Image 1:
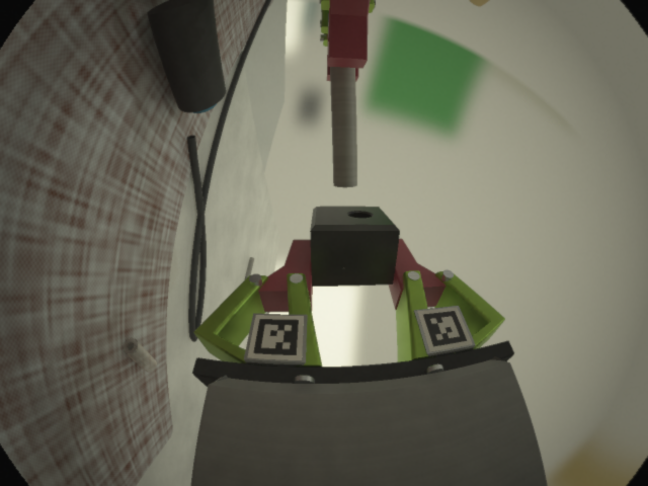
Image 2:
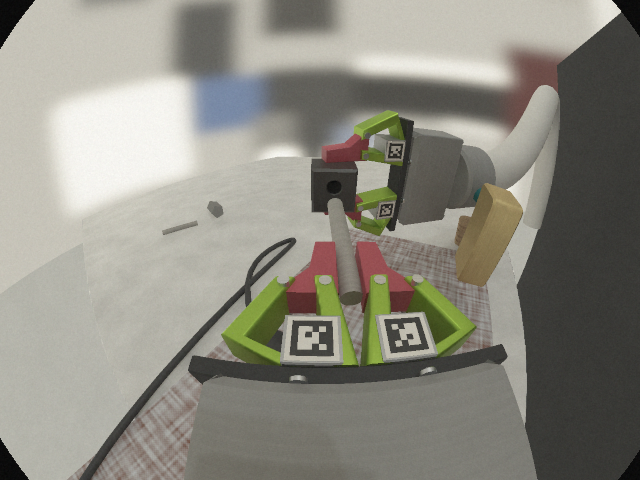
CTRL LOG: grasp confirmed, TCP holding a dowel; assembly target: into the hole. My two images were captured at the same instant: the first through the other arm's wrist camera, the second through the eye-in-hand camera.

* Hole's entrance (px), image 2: [334, 187]
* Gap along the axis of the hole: 12 mm

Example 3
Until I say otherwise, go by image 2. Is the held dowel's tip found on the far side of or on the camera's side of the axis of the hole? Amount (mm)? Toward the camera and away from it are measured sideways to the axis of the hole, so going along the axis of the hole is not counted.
Far side, 6 mm
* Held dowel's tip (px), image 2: [334, 204]
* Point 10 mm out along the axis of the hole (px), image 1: [361, 190]

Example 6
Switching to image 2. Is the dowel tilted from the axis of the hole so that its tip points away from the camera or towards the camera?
Towards
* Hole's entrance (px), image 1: [360, 214]
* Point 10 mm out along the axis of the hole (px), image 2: [335, 194]
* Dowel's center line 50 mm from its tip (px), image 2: [345, 259]
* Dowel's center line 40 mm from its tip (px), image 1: [343, 85]
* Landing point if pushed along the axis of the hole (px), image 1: [344, 214]
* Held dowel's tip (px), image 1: [345, 185]
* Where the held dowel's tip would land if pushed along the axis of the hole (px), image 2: [333, 196]

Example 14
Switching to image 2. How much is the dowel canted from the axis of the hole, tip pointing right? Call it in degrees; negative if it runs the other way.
-1
